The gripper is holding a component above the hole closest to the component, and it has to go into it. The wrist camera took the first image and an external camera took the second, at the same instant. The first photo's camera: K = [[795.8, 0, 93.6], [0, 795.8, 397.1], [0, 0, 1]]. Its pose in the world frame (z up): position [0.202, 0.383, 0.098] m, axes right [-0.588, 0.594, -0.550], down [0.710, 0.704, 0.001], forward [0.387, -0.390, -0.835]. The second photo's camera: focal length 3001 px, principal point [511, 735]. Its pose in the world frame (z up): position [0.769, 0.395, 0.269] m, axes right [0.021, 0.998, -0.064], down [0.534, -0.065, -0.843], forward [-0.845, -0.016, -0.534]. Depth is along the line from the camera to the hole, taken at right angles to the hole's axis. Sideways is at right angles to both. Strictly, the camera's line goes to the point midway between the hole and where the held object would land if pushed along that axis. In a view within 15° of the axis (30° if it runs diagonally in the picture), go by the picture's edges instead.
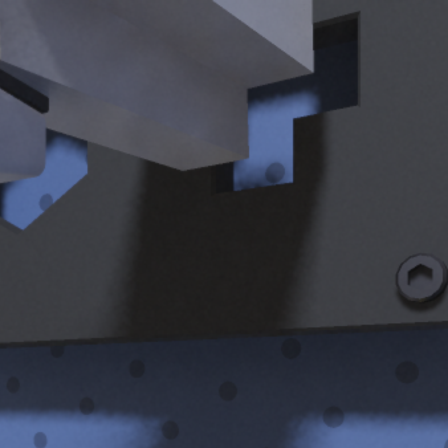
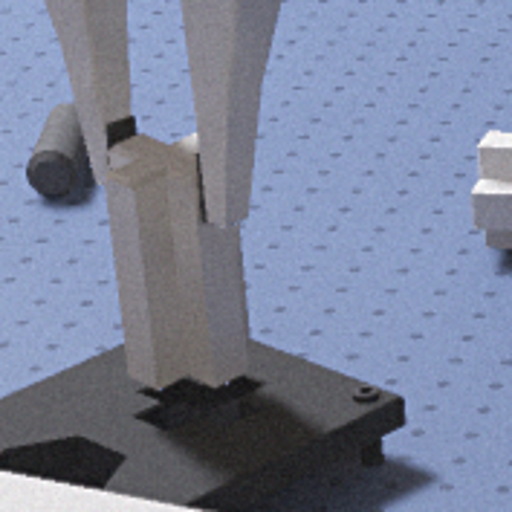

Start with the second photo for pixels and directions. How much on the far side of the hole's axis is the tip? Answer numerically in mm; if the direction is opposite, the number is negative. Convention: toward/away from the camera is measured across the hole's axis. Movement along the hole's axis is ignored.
-0.6
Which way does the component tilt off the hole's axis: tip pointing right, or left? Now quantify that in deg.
Left, 1°
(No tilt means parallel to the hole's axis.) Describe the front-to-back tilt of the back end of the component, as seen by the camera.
Leaning toward the camera
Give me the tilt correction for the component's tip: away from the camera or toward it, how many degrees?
Toward the camera, 5°
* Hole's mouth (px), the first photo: [251, 84]
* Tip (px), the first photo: [215, 61]
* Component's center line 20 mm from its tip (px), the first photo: [129, 11]
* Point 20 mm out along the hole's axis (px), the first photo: [183, 25]
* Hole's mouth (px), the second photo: [201, 399]
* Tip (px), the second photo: [190, 364]
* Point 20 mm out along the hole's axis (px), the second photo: [189, 311]
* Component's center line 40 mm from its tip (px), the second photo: [171, 188]
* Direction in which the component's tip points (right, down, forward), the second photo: [0.03, 0.80, 0.60]
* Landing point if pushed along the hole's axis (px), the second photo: [195, 401]
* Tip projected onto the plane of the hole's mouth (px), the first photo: [242, 84]
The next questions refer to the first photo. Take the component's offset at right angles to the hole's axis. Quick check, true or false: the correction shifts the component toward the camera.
True
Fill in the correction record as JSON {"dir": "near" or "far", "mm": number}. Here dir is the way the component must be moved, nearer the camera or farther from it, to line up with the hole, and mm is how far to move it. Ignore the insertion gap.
{"dir": "near", "mm": 1.1}
